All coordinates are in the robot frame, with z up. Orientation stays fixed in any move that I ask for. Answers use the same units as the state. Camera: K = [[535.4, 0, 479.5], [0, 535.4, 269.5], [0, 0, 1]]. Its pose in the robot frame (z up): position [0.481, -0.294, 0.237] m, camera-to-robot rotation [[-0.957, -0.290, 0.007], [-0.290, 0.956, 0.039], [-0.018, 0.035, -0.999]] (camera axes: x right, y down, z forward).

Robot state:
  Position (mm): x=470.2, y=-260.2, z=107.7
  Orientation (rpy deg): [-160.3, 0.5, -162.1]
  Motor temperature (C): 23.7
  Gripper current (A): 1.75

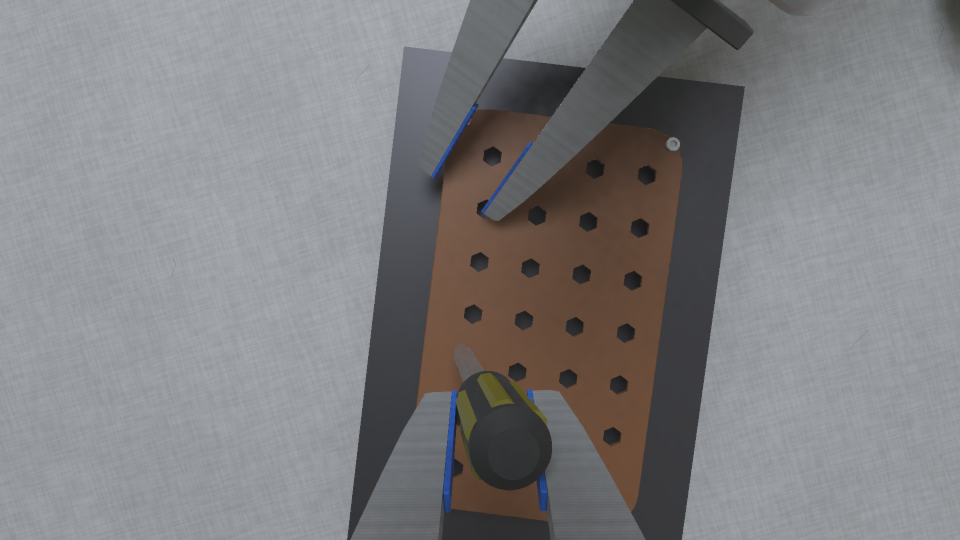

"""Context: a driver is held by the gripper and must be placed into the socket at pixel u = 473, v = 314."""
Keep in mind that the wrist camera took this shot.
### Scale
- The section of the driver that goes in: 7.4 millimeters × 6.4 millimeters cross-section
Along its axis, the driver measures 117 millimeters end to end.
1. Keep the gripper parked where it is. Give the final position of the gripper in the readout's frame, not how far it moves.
x=470.2, y=-260.2, z=107.7
